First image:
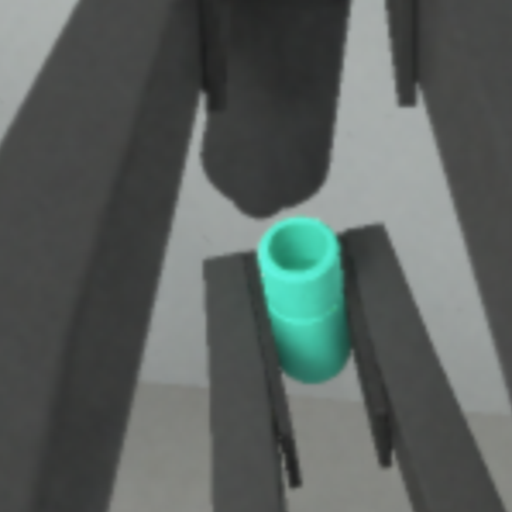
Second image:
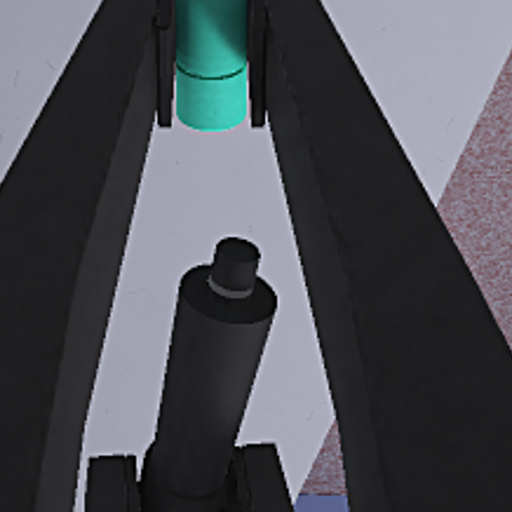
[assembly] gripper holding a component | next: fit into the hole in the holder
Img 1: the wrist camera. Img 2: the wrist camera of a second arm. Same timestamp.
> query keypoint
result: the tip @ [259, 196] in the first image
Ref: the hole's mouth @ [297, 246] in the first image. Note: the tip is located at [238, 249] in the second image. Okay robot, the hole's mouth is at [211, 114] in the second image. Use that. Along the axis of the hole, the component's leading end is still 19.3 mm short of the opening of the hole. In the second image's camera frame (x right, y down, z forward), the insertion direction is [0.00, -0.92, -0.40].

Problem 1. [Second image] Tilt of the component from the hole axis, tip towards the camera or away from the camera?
Away
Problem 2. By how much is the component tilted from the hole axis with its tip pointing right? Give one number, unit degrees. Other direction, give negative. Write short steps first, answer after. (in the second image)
Tip at [238, 249]
30 mm back along its center line: [200, 412]
If it were straight, that would be at [236, 404]
The difference has a component of 35.9 px left
At about 6.35 px/mm, that's 35.9 / 6.35 = 5.7 mm
Its back end leans asin(5.7 / 30) = 11° that way, so its tip points right
So: +11
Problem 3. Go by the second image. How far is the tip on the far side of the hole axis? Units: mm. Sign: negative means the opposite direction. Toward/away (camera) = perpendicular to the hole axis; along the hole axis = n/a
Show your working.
The second image: tip at [238, 249], hole at [211, 114]
The first image: tip at [259, 196], hole at [297, 246]
Let g be the gap along the axis, d the offset away from the second image's camera, and s the offset to the right in the second image
s ≈ 4.1 mm
In the second image it looks 19.8 mm out along the axis: 0.86 g - 0.51 d + 0.01 s = 19.8
In the first image it looks 6.4 mm out along the axis: 0.61 g + 0.79 d - 0.06 s = 6.4
Solving: g = 19.2 mm, d = -6.4 mm
So: -6.4
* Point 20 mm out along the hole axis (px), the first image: [282, 144]
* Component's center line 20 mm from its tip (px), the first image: [276, 87]
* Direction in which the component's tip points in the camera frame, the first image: [-0.11, 0.71, 0.70]
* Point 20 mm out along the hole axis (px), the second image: [211, 227]
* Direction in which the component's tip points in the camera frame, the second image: [0.19, -0.93, -0.32]
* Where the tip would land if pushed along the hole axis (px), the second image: [239, 138]
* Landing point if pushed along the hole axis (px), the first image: [275, 294]
